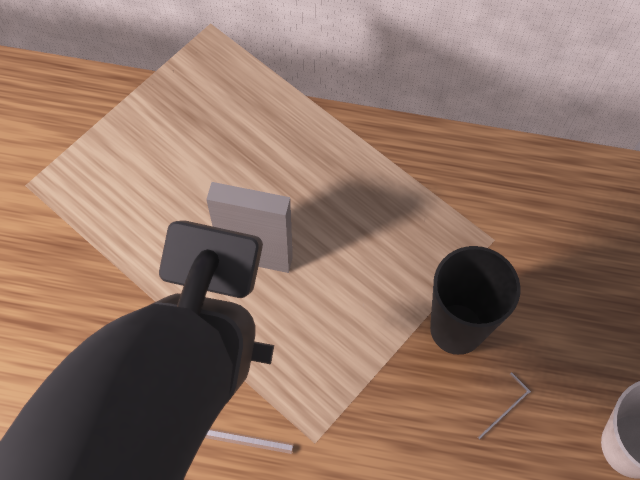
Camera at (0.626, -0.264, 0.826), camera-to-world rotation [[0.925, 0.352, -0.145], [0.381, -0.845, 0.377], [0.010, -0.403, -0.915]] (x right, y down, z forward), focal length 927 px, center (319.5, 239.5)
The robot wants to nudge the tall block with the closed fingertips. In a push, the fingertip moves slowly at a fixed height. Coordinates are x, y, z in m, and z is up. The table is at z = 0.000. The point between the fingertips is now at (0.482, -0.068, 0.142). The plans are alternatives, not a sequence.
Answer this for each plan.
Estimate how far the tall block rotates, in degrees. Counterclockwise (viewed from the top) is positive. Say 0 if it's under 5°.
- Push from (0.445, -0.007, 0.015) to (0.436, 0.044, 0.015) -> -38
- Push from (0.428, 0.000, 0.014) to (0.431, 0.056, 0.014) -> -55
